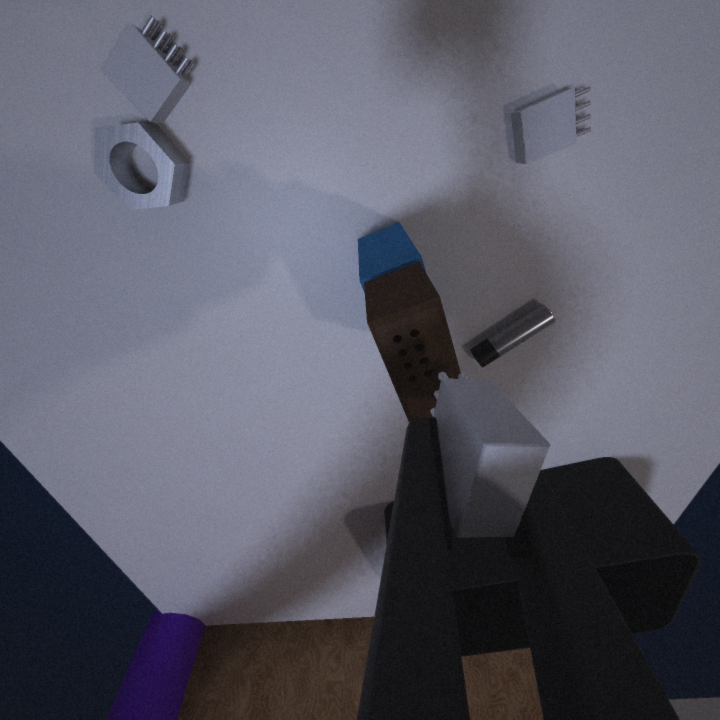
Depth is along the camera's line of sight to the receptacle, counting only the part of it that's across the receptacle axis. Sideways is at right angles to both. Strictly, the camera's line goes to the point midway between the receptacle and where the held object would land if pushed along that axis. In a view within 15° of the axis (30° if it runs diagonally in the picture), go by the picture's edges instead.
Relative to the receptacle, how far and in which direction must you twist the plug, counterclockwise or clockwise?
Twist it 27° counterclockwise.
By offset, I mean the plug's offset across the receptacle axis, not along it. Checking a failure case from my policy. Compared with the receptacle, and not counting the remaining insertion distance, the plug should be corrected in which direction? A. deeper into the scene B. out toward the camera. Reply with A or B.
B
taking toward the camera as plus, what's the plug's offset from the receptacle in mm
-3.1 mm
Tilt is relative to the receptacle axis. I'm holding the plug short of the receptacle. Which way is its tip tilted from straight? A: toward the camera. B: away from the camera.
B
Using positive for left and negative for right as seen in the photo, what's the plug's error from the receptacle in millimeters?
-4.5 mm
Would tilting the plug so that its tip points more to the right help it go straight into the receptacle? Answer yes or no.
yes
